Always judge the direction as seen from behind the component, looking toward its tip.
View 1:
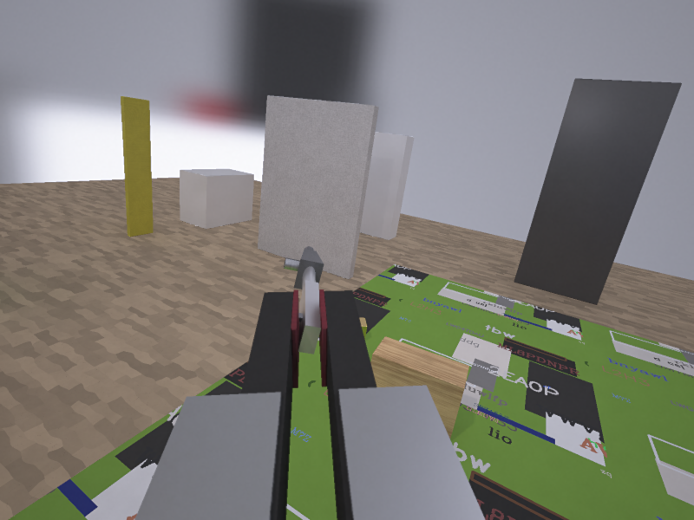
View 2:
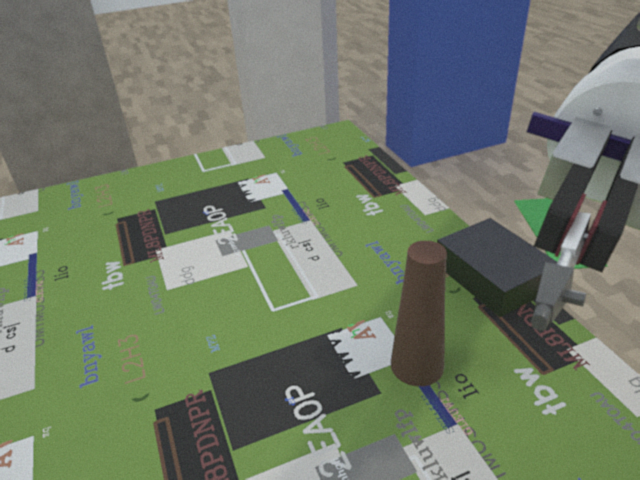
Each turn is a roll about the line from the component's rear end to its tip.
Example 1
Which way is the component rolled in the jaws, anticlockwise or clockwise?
Clockwise
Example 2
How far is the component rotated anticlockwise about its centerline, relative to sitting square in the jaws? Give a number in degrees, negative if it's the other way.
-13
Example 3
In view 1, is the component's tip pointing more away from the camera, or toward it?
Away
